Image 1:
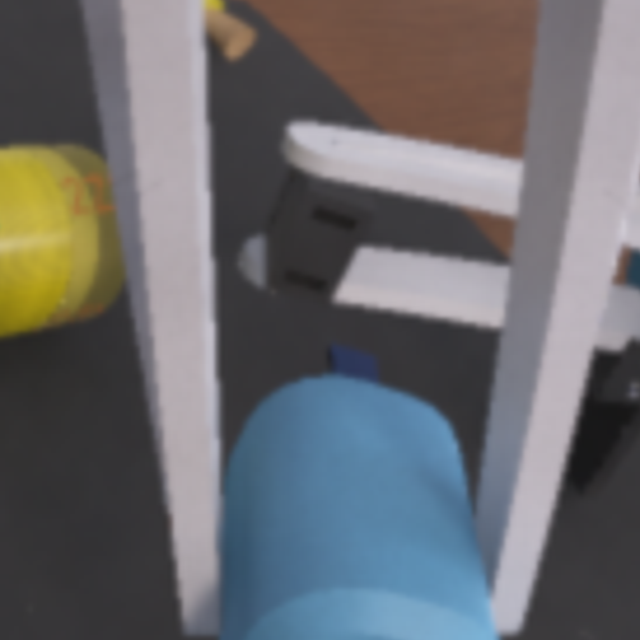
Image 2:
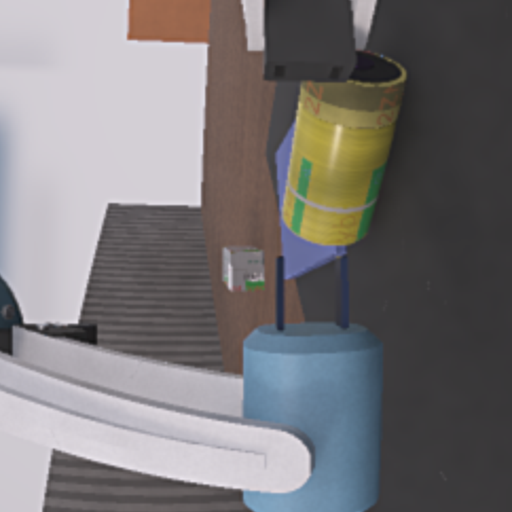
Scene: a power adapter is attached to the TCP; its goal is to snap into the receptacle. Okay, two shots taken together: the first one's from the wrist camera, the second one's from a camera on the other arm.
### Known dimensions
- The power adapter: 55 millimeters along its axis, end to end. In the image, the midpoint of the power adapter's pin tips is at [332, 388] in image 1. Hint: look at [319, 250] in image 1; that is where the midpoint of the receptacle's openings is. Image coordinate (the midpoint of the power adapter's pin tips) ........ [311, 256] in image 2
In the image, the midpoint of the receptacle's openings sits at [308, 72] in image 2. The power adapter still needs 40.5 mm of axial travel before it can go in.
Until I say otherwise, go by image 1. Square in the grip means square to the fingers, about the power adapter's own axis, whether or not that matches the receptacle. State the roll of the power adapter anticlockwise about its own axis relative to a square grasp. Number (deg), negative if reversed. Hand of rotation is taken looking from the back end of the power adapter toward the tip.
-21.1
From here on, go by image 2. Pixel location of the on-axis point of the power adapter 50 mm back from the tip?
[309, 481]
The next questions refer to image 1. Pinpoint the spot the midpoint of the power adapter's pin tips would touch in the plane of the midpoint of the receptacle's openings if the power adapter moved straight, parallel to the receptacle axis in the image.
[319, 250]
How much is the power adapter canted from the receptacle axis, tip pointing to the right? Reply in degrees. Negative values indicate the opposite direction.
-0.1
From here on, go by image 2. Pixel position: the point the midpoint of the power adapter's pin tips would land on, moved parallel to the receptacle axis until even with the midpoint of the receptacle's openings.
[308, 72]
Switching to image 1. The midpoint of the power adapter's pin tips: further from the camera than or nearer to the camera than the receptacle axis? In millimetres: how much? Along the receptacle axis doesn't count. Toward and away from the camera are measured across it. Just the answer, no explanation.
0 mm
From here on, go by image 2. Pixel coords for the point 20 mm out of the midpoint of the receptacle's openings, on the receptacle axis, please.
[309, 159]
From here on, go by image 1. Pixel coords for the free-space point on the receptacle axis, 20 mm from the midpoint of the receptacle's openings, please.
[325, 311]
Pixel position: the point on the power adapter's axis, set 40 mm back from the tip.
[351, 599]
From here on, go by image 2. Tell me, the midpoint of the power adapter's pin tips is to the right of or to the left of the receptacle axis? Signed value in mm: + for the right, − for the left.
0
